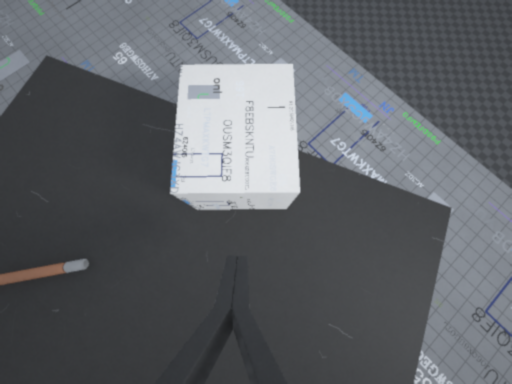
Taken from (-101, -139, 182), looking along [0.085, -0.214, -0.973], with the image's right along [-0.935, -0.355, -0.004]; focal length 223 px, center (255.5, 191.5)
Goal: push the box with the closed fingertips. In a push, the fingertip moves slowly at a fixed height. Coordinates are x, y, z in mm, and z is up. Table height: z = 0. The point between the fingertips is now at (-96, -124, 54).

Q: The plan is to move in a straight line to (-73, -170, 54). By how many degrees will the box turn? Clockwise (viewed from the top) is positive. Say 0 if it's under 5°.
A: 0

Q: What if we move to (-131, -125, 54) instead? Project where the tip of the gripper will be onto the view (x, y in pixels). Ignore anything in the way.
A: (299, 291)

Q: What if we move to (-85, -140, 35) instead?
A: (233, 234)

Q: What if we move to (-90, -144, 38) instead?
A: (243, 230)
